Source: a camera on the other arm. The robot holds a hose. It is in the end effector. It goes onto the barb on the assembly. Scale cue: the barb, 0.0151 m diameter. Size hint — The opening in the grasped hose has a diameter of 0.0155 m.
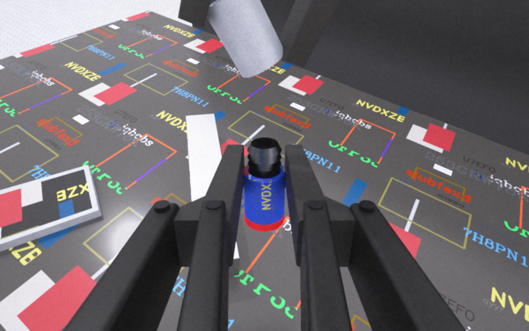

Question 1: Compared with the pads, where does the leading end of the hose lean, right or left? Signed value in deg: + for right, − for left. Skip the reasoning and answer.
51
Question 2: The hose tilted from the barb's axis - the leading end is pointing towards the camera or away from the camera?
Away
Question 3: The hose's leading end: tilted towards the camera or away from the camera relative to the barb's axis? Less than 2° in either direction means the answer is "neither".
Away
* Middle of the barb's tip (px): x=264, y=142
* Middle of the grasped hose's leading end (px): x=263, y=64
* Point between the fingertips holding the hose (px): x=244, y=36
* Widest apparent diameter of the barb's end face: 27 px
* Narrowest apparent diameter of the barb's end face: 12 px
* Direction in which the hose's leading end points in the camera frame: [0.48, 0.71, 0.52]
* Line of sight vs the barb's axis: 64°
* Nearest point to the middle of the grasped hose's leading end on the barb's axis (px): x=264, y=63
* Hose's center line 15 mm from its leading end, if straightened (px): x=263, y=19
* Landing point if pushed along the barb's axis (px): x=263, y=144
